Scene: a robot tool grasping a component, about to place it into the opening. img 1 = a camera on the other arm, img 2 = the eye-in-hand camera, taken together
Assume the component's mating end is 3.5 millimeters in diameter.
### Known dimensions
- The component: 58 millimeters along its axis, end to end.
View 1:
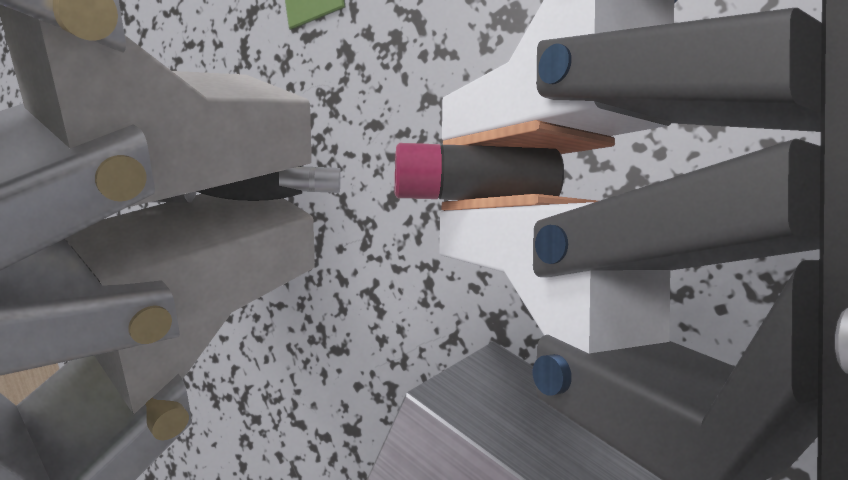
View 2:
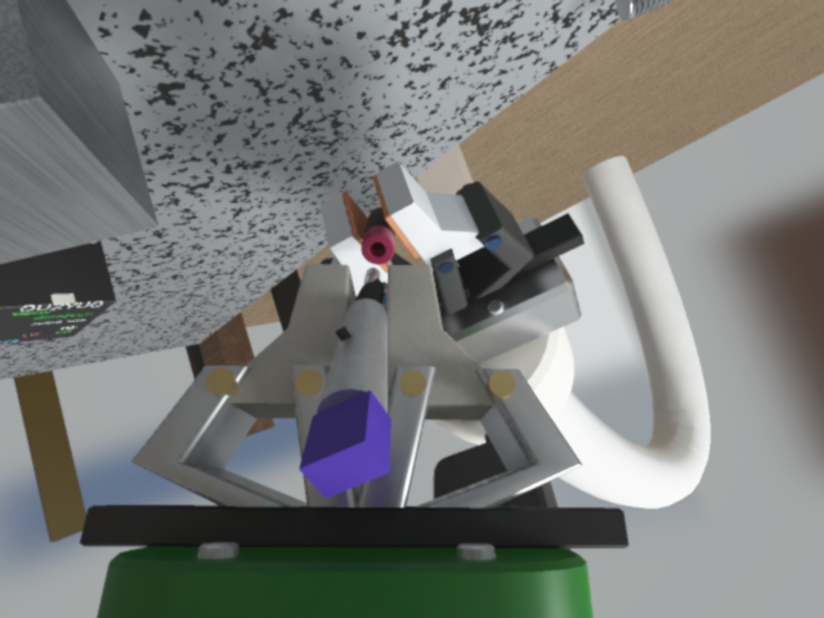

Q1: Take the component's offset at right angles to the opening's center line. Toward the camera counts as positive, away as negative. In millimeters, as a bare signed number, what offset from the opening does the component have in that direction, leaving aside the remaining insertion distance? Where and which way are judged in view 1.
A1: 2
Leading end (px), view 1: (340, 180)
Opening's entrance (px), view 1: (395, 170)
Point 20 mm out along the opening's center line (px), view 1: (256, 165)
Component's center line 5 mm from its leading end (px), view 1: (304, 179)
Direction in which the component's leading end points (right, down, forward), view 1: [1.00, 0.03, 0.08]
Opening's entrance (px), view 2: (377, 249)
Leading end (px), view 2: (373, 274)
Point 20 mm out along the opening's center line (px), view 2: (371, 284)
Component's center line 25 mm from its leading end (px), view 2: (365, 328)
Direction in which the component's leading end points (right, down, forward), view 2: [-0.02, -0.46, 0.89]
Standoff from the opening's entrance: 8 mm
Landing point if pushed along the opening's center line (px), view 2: (375, 261)
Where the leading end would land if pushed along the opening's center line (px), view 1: (396, 182)

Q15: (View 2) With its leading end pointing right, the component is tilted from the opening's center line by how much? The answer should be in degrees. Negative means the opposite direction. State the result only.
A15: 0
